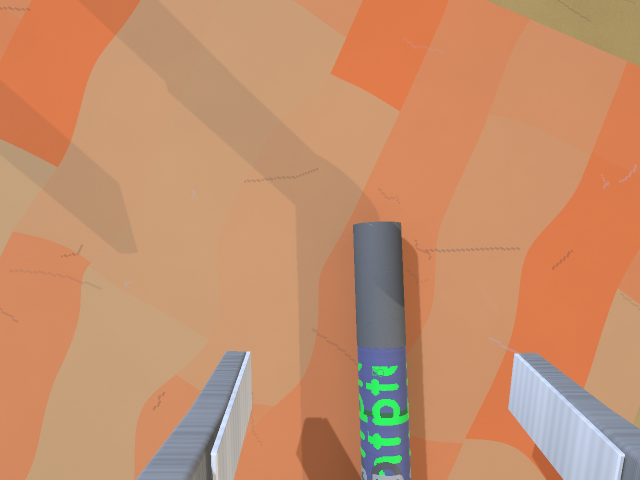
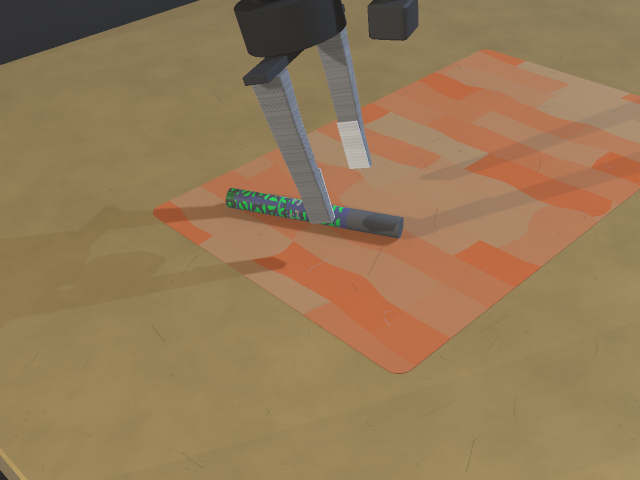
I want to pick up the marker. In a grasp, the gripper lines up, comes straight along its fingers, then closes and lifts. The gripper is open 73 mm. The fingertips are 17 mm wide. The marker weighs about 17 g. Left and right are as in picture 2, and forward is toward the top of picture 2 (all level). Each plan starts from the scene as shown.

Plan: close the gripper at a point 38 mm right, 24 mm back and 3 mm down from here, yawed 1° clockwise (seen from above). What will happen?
The fingers miss it, and close on air.

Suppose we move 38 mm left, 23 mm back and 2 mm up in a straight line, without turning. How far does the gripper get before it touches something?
All the way

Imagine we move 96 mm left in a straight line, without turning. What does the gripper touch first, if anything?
Nothing
